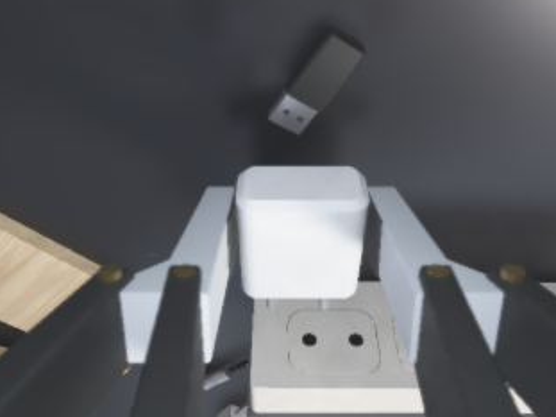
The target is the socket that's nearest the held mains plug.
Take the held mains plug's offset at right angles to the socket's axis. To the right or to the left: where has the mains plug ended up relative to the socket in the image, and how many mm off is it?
To the left, 14.4 mm

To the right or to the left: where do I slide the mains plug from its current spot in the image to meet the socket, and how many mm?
To the right, 14.4 mm

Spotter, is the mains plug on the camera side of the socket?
Yes

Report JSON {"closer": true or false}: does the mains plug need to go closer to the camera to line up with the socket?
{"closer": false}

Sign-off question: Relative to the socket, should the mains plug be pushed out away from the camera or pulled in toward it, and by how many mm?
Out away from the camera, 4.0 mm
